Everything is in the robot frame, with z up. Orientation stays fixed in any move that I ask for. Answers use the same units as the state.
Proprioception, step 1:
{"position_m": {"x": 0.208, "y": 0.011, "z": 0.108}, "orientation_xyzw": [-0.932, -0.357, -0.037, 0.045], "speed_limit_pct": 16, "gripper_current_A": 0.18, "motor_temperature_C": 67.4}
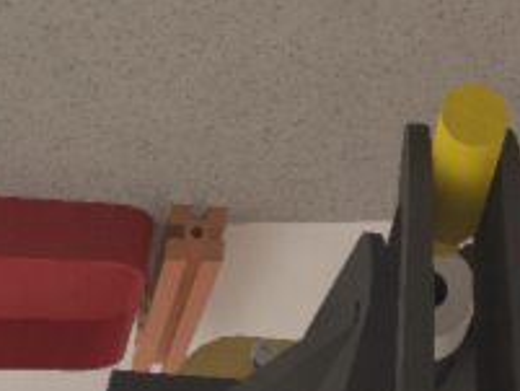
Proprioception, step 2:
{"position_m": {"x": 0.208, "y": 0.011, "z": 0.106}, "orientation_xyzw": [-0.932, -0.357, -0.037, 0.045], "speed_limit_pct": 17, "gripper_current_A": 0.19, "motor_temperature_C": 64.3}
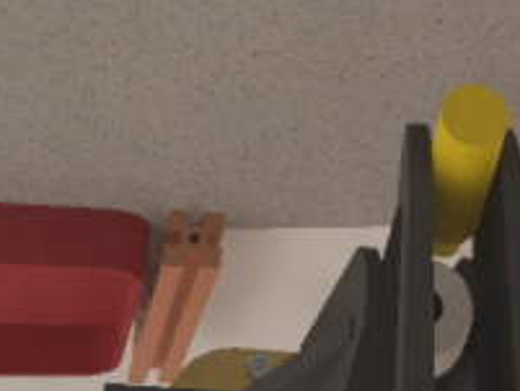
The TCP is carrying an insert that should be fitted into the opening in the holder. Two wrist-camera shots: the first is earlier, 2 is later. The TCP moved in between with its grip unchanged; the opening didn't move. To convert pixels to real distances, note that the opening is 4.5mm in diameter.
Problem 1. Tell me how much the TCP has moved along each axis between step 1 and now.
{"x": 0.000, "y": 0.000, "z": -0.002}
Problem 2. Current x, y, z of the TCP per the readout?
{"x": 0.208, "y": 0.011, "z": 0.106}
